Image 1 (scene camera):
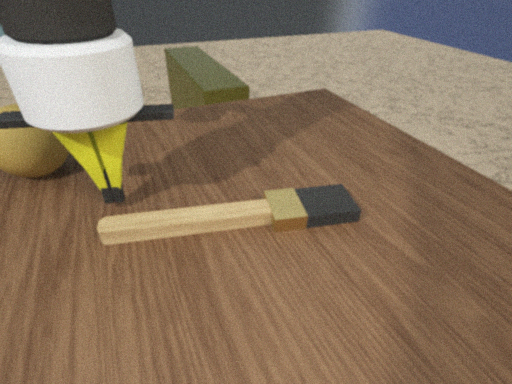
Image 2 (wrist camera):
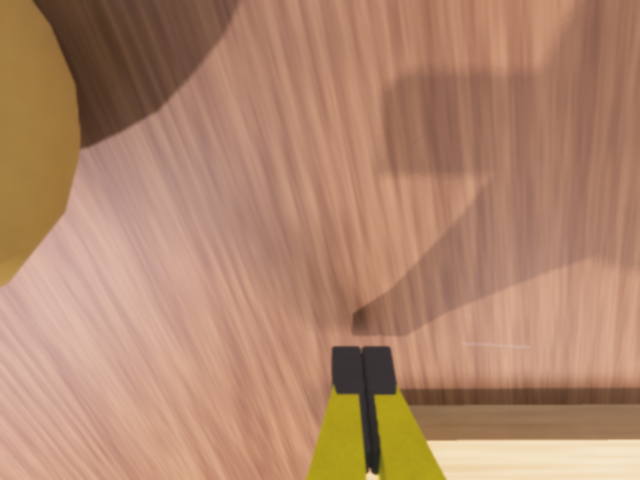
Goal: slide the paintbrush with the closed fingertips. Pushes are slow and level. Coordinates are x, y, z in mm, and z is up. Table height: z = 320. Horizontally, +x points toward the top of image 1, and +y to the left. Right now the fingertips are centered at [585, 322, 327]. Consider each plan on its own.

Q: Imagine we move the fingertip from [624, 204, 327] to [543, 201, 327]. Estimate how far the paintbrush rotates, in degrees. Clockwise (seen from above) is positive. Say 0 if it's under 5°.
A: 25

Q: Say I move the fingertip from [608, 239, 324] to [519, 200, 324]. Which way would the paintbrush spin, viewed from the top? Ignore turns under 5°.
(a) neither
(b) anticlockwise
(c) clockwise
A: b

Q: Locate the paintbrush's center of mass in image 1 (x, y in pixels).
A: [255, 212]

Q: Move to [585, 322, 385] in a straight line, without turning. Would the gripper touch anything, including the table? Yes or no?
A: No

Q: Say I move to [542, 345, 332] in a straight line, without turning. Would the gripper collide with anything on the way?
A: No.

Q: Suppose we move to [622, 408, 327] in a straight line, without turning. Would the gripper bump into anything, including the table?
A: Yes.
